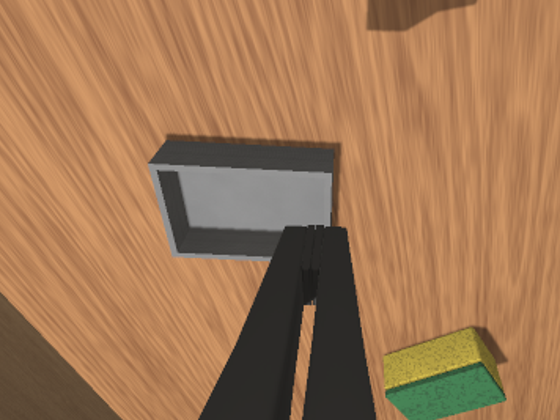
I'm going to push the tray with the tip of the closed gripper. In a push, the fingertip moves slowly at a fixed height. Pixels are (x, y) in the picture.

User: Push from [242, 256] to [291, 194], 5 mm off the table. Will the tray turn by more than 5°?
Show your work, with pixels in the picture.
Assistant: In the picture, it goes mostly up.
The center of mass is at [252, 200]. Projected to the push's height, it's at [253, 196].
The push's line passes right of the center of mass.
Pushing up, right of the center of mass, turns it counterclockwise.
Answer: Yes
